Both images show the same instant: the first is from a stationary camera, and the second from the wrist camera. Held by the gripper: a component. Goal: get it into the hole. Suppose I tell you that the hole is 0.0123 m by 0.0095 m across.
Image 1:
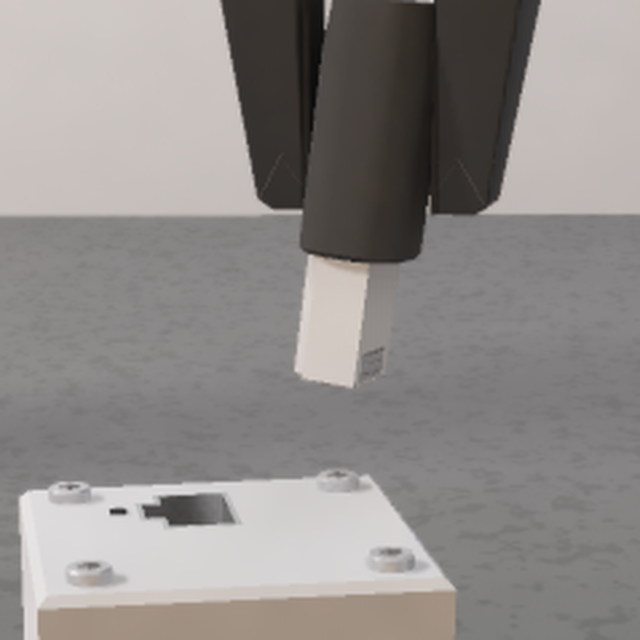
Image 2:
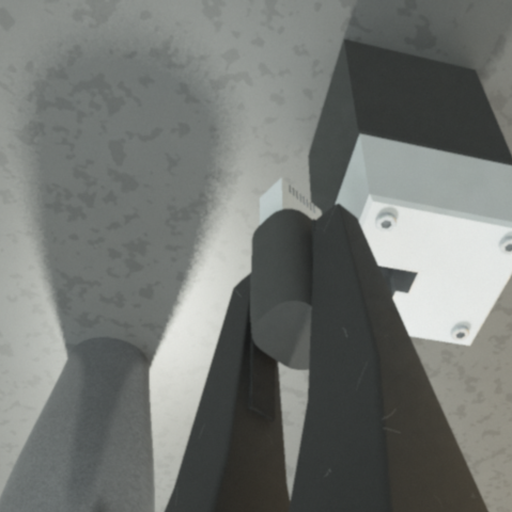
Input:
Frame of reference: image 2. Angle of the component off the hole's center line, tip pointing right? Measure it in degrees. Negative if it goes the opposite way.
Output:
-1
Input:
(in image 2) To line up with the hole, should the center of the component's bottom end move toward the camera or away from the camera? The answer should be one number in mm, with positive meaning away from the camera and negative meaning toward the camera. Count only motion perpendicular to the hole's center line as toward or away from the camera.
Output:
+31.1
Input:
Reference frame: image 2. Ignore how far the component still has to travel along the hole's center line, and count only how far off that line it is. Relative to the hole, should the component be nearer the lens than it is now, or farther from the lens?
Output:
Farther
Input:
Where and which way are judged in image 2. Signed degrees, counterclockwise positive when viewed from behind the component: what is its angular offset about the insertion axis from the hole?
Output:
-30
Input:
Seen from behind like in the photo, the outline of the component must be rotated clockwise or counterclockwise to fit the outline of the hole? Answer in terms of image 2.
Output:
counterclockwise
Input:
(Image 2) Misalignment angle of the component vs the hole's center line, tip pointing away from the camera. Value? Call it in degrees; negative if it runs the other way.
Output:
+7
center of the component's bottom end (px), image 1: (343, 378)
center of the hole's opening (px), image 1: (196, 510)
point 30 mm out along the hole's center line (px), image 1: (194, 234)
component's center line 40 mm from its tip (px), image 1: (387, 36)
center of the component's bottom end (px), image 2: (290, 203)
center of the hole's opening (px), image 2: (389, 278)
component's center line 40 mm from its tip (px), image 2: (296, 321)
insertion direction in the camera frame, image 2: [-0.03, -0.68, 0.74]
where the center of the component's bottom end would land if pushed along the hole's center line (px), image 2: (290, 184)
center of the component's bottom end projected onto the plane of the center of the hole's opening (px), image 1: (342, 436)
